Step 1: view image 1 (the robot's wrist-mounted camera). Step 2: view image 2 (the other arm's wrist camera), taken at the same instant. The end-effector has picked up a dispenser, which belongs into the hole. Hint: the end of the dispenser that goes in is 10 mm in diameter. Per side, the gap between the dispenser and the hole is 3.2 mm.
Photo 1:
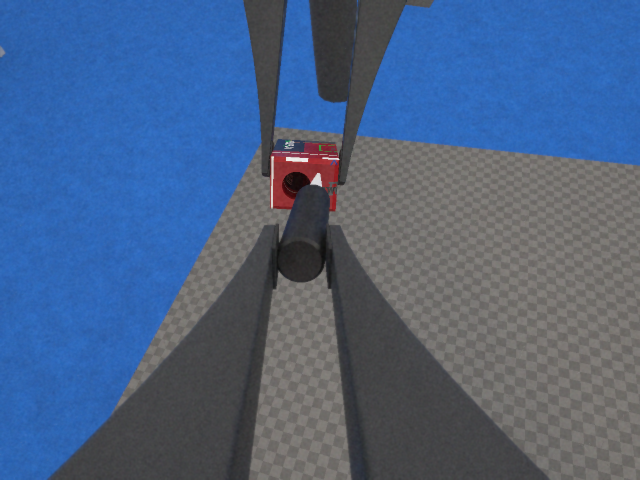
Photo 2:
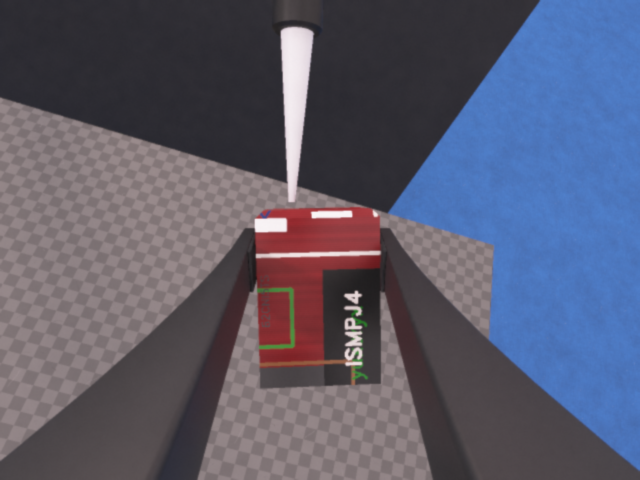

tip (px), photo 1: (318, 174)
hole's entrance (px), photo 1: (296, 185)
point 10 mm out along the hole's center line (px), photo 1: (295, 190)
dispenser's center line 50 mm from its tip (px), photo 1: (313, 199)
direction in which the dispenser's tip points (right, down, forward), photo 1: [0.05, -0.36, 0.93]
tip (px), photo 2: (291, 201)
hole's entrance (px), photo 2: (327, 208)
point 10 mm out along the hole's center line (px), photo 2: (327, 178)
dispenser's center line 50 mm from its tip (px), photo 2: (296, 40)
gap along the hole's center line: 2.5 mm
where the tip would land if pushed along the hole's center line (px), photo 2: (291, 209)
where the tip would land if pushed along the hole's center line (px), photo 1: (318, 173)

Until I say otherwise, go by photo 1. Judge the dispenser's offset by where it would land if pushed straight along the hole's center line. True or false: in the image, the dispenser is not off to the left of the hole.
True

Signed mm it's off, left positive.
-12.0 mm

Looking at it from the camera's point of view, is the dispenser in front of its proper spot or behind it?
front

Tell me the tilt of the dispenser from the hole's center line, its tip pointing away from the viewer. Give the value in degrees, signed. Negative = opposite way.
1.3

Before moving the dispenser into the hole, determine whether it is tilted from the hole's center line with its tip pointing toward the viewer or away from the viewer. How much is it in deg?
away, 1.3 degrees

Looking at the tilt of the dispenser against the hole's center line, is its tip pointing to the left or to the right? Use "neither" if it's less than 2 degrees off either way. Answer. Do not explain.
right

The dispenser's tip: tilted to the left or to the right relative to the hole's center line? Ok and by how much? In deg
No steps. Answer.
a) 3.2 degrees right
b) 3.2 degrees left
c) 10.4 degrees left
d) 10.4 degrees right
a

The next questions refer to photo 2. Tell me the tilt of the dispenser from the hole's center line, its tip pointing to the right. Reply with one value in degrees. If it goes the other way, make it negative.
-3.3

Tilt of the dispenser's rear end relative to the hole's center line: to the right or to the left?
right
